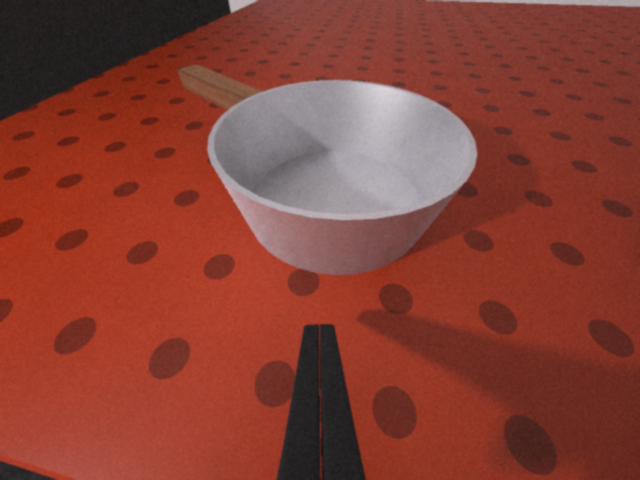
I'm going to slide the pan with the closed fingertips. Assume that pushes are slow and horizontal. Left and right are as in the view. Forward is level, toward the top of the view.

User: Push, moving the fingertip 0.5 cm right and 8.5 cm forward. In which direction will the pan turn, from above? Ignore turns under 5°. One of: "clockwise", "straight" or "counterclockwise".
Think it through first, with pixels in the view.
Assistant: The push goes from (319, 328) to (326, 202).
In the view, it goes mostly up.
The center of mass is at (330, 174).
The push's line passes through the center of mass.
Pushing up, through the center of mass, slides it with almost no turn.
Answer: straight
